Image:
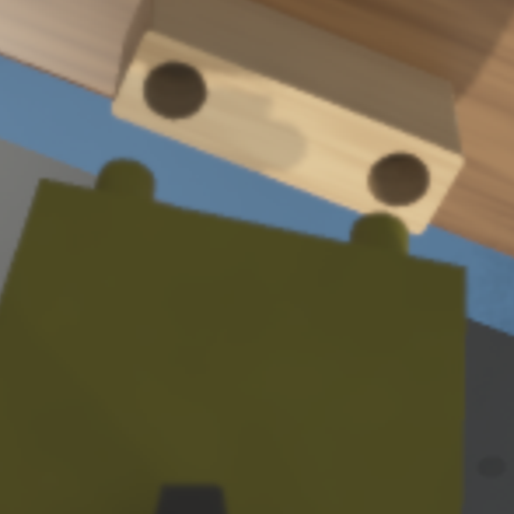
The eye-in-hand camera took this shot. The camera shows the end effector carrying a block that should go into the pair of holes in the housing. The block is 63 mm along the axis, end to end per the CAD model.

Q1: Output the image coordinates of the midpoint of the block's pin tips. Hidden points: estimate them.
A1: (254, 205)
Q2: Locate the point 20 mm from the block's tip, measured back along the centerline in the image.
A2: (232, 329)
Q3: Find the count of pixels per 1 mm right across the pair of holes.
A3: 9.2
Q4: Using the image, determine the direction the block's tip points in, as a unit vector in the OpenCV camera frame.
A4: [0.13, -0.65, 0.75]
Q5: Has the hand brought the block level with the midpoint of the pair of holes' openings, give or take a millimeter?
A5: no
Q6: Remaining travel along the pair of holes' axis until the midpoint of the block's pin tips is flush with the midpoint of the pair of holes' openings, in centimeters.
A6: 1.2 cm
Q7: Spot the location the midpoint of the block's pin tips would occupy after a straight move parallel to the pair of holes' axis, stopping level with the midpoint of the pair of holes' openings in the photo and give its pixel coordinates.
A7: (256, 147)
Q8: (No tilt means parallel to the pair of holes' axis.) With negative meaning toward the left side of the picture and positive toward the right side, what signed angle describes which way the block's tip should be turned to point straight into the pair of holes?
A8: -5°
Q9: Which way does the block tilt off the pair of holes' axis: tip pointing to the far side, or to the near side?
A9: near side
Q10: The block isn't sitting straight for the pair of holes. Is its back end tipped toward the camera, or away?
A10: Away
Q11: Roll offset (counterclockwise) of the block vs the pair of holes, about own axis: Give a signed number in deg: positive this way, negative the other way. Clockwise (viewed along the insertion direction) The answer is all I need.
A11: +13
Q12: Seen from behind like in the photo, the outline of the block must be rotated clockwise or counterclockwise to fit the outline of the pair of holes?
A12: clockwise
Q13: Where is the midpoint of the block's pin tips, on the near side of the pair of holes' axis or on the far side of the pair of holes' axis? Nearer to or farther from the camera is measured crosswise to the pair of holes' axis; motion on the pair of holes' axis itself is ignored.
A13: far side
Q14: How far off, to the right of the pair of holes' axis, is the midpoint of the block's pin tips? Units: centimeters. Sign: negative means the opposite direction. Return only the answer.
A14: -0.3
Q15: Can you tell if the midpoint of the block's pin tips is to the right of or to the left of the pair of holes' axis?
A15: left
